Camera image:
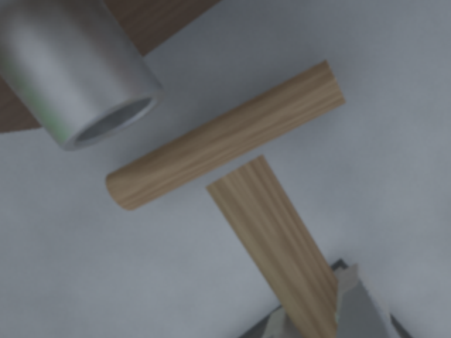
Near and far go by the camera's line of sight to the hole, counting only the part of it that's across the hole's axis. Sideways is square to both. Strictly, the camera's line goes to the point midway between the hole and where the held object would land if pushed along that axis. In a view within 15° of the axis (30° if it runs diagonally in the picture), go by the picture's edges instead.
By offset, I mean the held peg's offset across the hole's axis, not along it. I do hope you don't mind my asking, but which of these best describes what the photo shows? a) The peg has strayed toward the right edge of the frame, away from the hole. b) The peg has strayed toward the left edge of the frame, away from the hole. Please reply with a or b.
a

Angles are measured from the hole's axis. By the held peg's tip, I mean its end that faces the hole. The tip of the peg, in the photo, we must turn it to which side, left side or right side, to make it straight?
left
